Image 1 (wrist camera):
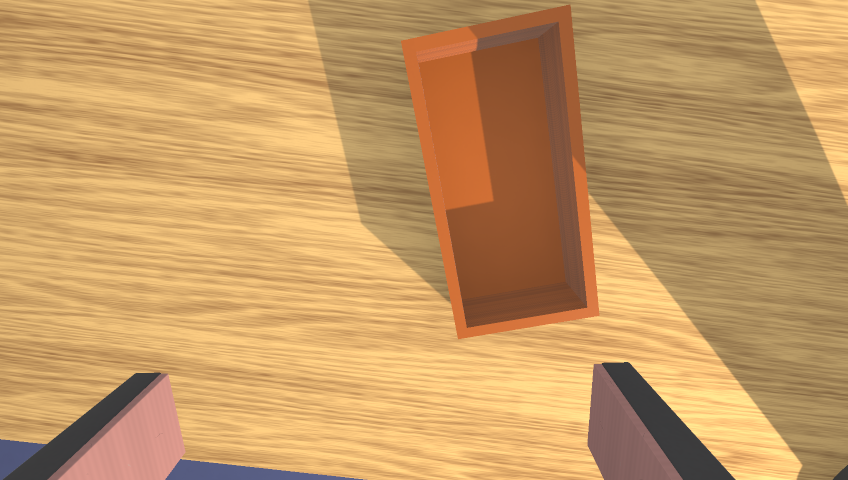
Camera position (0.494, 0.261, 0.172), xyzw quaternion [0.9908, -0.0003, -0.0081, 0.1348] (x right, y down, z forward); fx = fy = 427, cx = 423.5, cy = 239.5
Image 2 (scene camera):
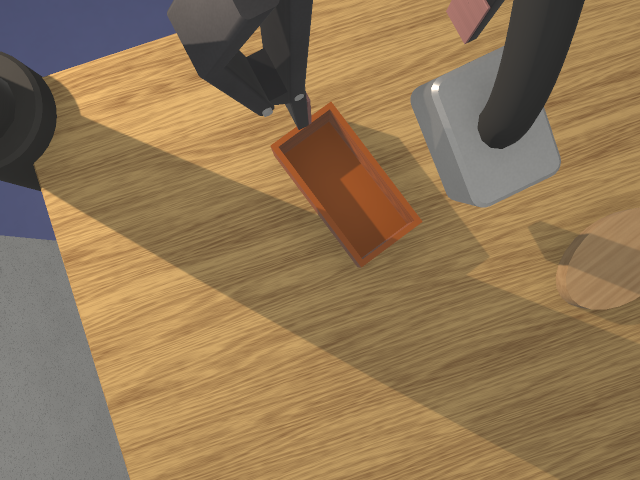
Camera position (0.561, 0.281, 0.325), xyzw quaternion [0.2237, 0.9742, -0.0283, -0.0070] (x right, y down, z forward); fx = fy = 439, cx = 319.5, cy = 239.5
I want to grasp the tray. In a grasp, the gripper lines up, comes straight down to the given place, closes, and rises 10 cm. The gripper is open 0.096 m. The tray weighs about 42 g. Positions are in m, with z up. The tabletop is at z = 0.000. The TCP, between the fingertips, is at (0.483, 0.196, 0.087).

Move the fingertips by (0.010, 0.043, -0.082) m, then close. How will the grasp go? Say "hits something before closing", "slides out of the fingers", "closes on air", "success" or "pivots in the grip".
hits something before closing
